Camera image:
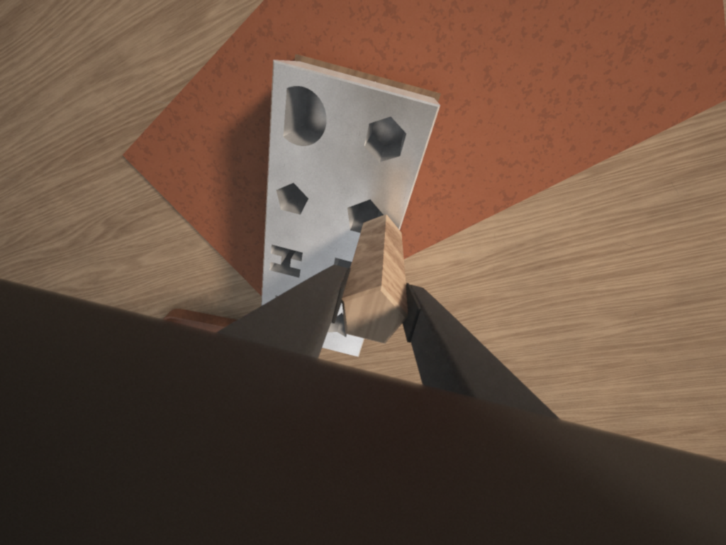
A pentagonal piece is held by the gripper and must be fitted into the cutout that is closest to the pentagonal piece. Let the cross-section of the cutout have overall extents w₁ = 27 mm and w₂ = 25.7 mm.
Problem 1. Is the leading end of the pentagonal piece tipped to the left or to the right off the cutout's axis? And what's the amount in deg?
0.6° left
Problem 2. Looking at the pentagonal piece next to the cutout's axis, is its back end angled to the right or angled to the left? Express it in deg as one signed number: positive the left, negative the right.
-0.6
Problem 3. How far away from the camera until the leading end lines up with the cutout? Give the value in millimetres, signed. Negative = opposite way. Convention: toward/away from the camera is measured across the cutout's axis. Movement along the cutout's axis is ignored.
-6.1
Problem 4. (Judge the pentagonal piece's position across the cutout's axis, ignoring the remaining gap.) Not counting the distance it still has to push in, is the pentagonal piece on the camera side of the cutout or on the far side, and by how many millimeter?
On the far side, 6.1 mm.
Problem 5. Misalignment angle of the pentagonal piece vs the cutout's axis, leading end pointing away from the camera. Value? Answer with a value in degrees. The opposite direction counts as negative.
+8.3
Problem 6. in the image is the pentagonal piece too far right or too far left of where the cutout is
too far right
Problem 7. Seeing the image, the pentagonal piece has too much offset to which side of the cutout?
The right
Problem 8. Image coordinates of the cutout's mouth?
(365, 218)
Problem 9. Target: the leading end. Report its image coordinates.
(380, 233)
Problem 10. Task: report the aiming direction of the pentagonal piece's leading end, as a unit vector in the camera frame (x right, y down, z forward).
[0.08, -0.43, 0.90]
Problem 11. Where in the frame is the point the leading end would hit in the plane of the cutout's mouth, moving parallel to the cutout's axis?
(381, 230)
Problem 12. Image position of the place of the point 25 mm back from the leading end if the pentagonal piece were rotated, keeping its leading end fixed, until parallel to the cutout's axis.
(377, 251)
